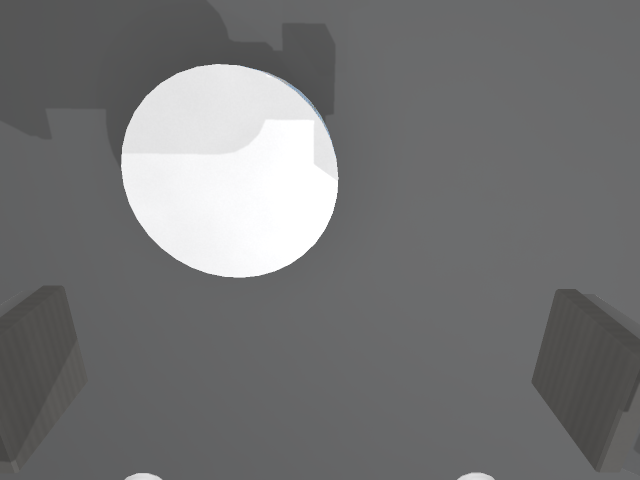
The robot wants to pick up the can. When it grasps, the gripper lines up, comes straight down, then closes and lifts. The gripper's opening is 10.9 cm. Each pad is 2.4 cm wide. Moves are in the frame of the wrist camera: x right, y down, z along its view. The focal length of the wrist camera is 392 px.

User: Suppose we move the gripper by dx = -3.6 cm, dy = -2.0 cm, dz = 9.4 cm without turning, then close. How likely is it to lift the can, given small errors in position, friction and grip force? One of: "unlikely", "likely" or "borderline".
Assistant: borderline

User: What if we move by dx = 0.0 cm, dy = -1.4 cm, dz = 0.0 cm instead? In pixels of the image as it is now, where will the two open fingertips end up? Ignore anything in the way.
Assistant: (78, 276) and (541, 279)

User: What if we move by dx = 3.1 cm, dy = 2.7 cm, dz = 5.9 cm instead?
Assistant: (254, 367) and (535, 368)

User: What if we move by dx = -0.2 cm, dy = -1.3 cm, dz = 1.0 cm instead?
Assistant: (93, 276) and (511, 279)

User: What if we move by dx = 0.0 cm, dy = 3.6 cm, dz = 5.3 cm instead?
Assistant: (166, 398) and (461, 399)
